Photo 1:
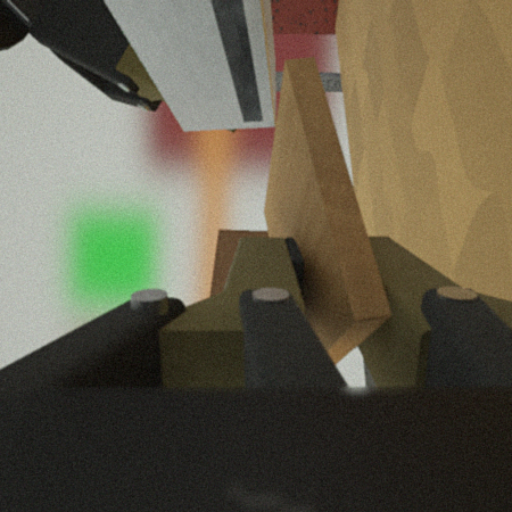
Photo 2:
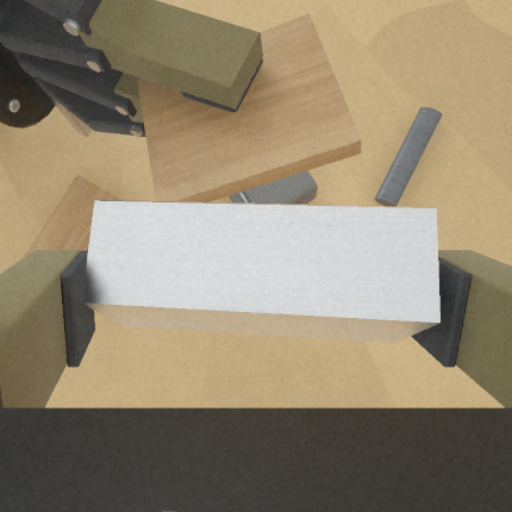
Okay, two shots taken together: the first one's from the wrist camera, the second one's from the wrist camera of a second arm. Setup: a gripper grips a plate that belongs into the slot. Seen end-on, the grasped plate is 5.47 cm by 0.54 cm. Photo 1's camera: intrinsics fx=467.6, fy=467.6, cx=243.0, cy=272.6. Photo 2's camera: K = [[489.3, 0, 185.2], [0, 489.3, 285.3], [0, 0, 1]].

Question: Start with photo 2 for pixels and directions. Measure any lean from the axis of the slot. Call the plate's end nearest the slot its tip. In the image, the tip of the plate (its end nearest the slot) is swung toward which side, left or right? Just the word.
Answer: right
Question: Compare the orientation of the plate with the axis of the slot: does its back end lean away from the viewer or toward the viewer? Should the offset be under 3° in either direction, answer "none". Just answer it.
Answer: Away
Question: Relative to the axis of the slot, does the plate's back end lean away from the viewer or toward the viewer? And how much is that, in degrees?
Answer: 12° away
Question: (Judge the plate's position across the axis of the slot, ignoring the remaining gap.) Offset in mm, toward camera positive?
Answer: -9.3 mm
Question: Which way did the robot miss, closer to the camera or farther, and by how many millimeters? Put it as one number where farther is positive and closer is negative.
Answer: +9.3 mm
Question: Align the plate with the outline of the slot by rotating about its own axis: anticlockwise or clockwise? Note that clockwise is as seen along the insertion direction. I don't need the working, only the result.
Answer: Anticlockwise
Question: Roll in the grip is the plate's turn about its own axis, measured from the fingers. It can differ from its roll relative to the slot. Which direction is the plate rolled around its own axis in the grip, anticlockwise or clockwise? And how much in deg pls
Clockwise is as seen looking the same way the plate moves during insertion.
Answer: 3° clockwise
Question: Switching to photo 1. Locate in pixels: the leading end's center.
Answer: [283, 151]
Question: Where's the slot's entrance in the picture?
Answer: [243, 75]
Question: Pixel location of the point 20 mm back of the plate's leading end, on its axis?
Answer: [301, 226]
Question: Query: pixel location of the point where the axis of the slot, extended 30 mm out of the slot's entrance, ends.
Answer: [243, 197]
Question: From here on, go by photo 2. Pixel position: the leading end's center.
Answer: [256, 181]
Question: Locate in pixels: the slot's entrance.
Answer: [256, 240]
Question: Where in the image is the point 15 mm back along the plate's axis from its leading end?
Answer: [244, 138]
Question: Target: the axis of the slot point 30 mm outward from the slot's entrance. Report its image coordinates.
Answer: [262, 126]
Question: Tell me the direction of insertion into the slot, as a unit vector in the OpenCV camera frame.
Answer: [-0.08, 0.97, -0.22]
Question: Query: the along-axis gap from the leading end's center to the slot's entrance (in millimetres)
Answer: 19.6
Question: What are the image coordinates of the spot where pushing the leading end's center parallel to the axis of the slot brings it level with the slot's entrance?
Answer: [252, 251]
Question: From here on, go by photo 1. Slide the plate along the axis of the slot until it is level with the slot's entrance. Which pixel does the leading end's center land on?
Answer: [281, 71]
